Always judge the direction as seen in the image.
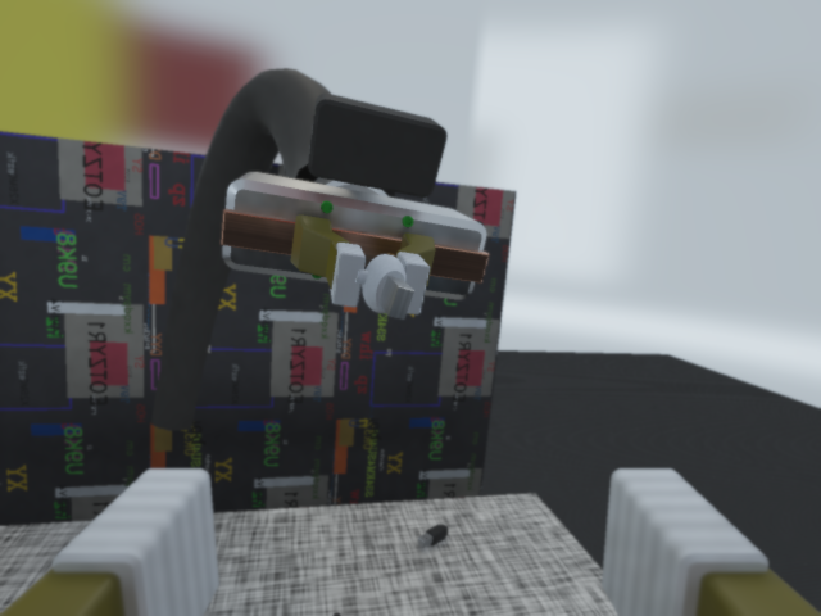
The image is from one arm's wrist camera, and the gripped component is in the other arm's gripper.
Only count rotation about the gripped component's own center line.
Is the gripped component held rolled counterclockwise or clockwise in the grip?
Clockwise
